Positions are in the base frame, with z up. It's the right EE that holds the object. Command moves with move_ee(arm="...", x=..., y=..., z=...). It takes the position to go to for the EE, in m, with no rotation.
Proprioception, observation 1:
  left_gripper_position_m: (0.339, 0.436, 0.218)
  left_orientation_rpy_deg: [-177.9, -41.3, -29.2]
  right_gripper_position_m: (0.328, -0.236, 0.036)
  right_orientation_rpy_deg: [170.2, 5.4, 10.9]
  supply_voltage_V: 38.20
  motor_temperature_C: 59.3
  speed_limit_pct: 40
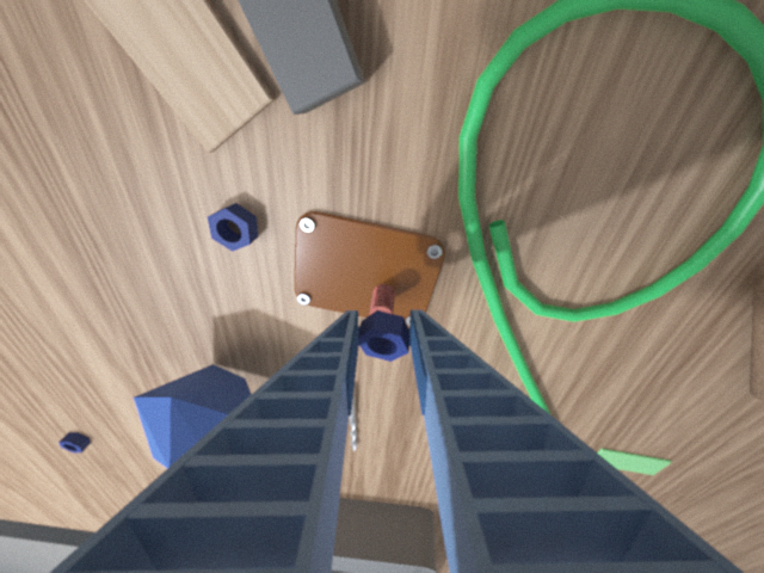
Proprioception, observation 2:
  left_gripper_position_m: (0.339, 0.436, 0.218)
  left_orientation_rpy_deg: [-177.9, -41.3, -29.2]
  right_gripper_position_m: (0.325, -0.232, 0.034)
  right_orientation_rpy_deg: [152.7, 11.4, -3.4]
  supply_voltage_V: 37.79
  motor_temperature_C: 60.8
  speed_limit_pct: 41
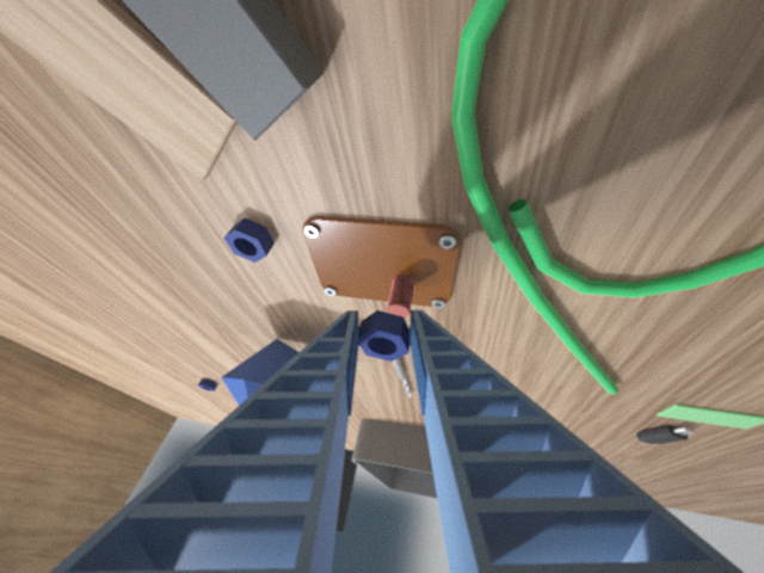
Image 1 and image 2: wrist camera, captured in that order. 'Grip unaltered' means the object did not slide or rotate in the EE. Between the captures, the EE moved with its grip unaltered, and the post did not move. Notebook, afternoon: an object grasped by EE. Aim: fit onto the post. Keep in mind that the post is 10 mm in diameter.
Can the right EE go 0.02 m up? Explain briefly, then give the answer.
Now at (0.325, -0.232, 0.034)
Move by (0.000, 0.000, 0.020)
x: 0.325 + 0.000 = 0.325
y: -0.232 + 0.000 = -0.232
z: 0.034 + 0.020 = 0.054
Answer: move_ee(arm="right", x=0.325, y=-0.232, z=0.054)
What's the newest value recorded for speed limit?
41%
